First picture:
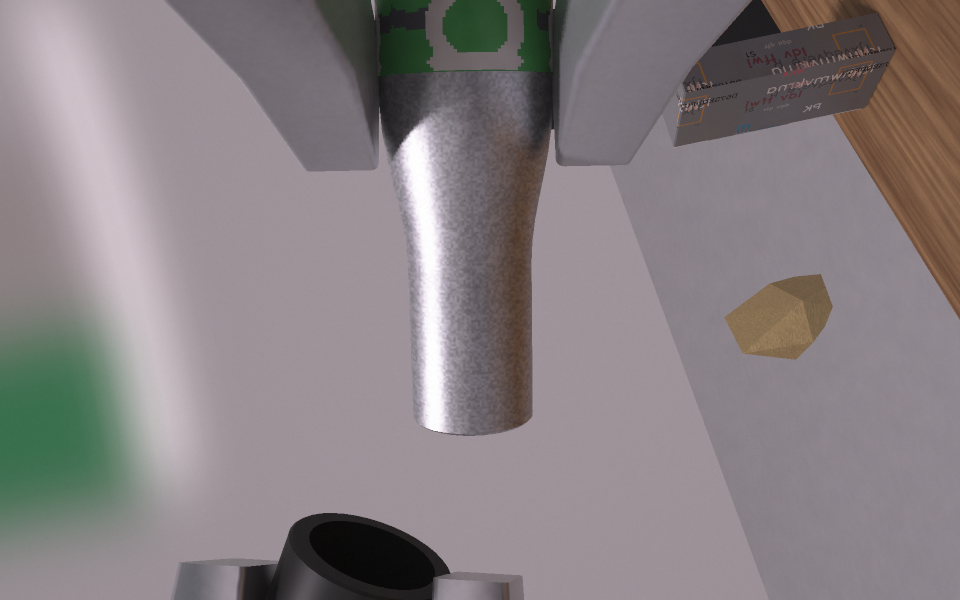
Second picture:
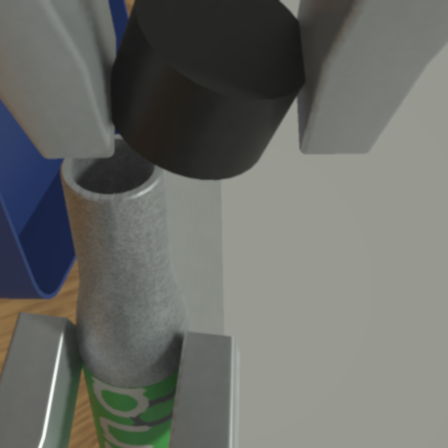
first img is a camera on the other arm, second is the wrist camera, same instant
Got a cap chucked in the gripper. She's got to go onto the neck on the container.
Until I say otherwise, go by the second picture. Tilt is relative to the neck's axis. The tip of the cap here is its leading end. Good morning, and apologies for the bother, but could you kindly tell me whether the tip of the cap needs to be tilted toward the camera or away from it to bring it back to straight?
Toward
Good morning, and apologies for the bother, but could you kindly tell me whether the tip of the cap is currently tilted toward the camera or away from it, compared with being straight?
Away
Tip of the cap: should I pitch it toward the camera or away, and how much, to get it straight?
Toward, 10°
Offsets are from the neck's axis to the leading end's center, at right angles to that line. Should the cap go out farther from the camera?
Yes
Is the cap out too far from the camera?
No
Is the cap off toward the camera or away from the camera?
toward the camera
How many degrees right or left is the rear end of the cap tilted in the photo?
19° right.
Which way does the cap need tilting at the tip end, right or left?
Right
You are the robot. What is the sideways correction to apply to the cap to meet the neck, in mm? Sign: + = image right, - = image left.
-9.4 mm
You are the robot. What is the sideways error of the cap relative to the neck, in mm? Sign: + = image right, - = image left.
+9.4 mm
